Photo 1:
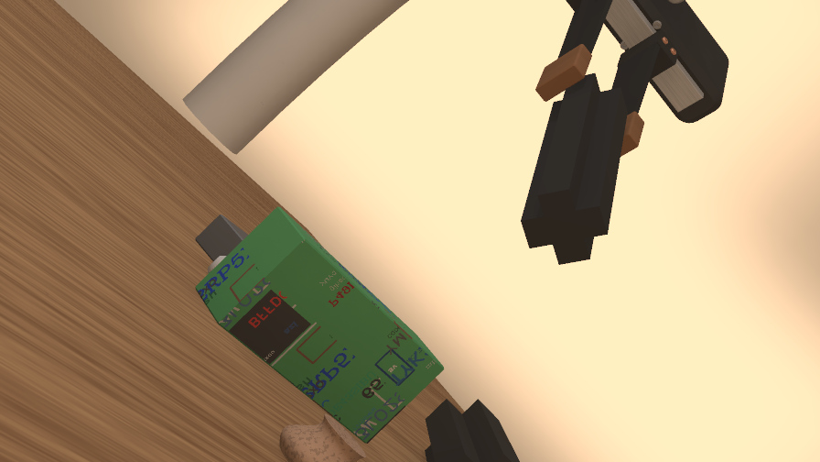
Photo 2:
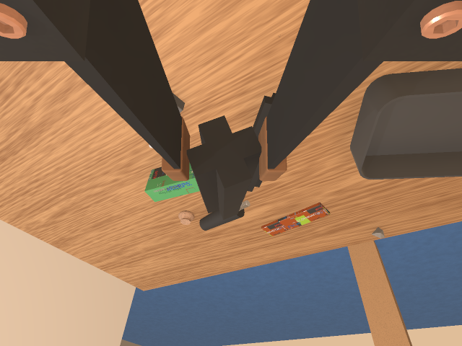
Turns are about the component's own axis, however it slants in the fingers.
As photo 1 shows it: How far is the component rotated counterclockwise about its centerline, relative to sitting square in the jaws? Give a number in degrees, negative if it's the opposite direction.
-21.8
